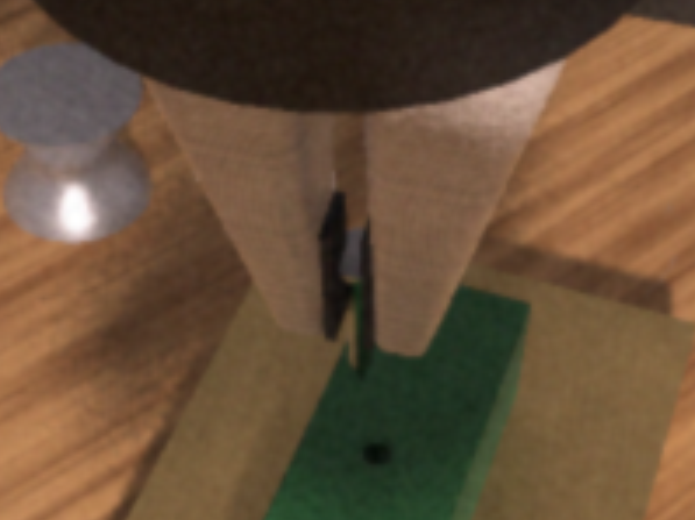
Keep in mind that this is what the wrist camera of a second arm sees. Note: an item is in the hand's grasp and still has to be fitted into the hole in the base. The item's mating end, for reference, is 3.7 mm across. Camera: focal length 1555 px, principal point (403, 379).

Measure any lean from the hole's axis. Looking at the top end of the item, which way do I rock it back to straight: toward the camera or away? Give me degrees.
Away from the camera, 7°
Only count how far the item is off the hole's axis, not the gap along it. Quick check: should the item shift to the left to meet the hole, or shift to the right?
It should shift to the right.
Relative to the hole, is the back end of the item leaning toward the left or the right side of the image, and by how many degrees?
Toward the left side, 2 degrees
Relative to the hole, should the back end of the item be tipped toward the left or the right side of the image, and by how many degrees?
Toward the right side, 2 degrees
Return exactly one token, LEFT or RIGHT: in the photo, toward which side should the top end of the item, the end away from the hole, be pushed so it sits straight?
RIGHT
